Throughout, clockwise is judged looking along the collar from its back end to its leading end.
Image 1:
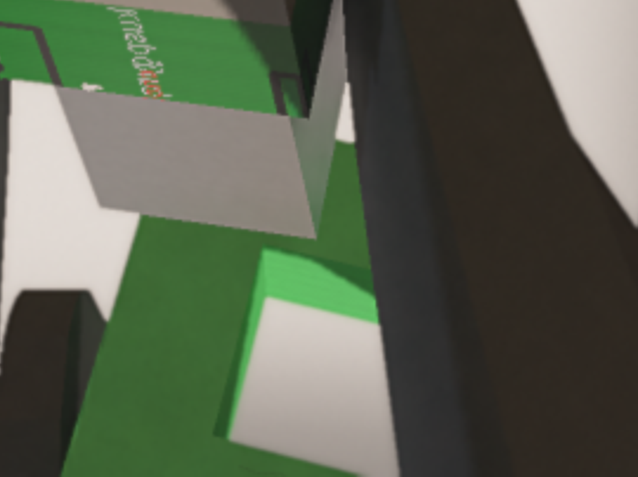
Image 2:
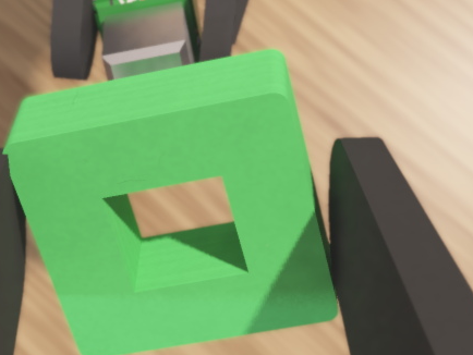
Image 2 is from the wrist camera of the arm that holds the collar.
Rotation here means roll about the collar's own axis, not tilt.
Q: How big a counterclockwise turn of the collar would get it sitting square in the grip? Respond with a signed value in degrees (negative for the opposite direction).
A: -13
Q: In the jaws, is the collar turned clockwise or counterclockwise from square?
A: counterclockwise
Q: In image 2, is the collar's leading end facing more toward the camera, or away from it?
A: away
